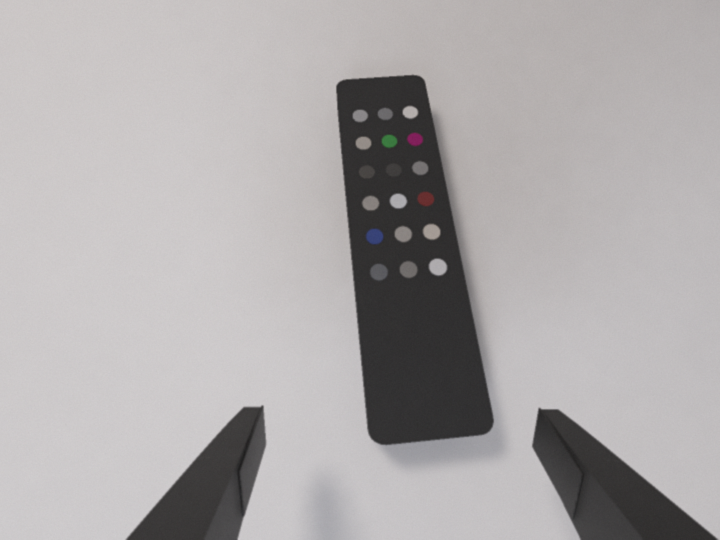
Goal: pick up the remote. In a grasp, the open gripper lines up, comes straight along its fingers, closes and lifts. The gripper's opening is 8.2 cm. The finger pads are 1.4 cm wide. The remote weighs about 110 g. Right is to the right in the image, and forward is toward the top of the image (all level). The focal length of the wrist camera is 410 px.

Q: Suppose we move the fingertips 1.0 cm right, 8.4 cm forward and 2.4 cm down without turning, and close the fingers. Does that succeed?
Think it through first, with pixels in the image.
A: Open fingertips: (315, 219) and (503, 221)
Their height above the table: 1.4 cm
Way in: clear.
The fingers overlap it by 1.2 cm from their tips.
Width at the pads: 4.5 cm
Once gripped, the pads press on it about 5° from head-on.
Weight: about 110 g
Center of mass: (399, 235)
The pads can hold that.
Answer: Yes.

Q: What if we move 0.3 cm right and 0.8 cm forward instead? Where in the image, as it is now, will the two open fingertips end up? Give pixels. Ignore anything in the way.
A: (277, 398) and (540, 400)
